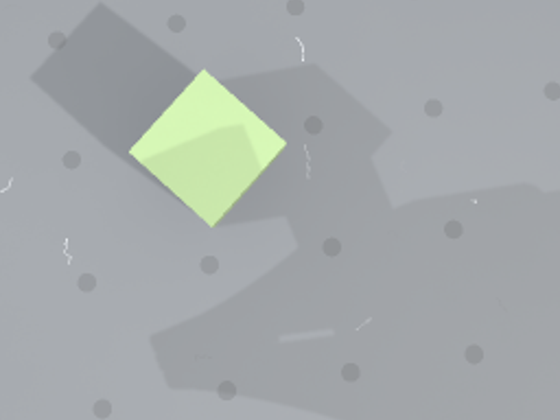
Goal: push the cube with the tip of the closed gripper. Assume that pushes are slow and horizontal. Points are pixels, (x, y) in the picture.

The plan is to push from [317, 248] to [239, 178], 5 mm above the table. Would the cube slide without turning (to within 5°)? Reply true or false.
true
